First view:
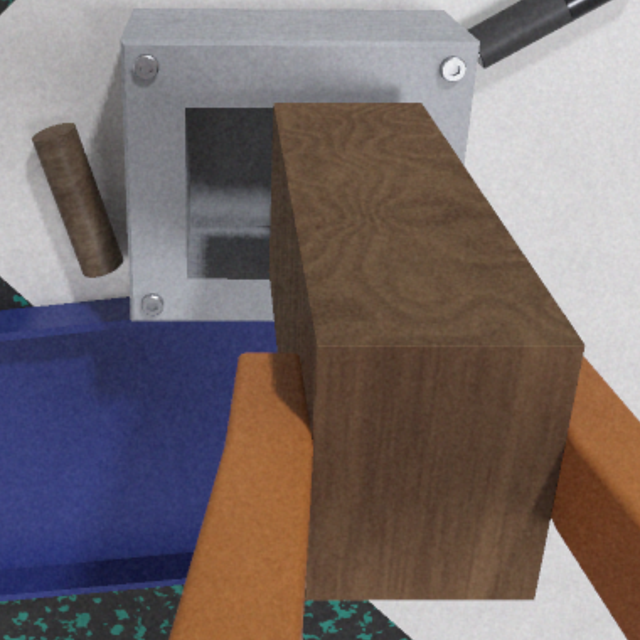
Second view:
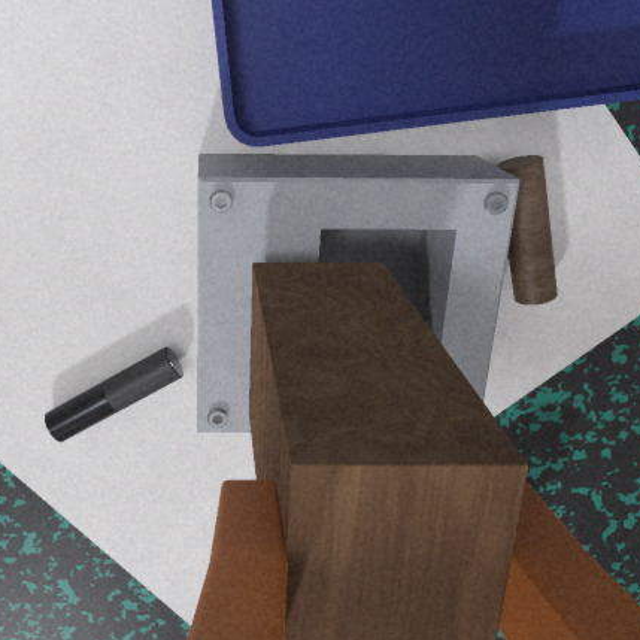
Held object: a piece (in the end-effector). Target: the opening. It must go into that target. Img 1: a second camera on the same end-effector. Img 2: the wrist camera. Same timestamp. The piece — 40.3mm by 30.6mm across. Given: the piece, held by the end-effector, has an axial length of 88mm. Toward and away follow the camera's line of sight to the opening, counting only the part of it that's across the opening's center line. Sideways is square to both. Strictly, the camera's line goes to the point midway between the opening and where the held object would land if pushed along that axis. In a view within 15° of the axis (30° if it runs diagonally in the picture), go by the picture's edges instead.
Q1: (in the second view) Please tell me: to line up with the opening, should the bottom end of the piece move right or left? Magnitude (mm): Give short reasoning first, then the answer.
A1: Tip at (313, 341), opening at (380, 311)
Gap along the axis ≈ 7.6 mm
Pushed straight in, it lands at (309, 329)
Its miss has a component of 72.4 px left
Scale that way ≈ 4.01 px/mm
Offset = 72.4 / 4.01 = 18.1 mm
=> Right, 18.1 mm
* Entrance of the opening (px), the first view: (258, 197)
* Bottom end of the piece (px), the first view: (341, 190)
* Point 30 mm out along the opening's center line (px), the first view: (264, 260)
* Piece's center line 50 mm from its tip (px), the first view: (381, 316)
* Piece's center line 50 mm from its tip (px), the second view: (348, 447)
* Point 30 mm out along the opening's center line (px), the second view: (409, 361)
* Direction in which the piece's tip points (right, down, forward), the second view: [0.00, -0.37, 0.93]
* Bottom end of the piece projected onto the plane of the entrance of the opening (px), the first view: (337, 177)
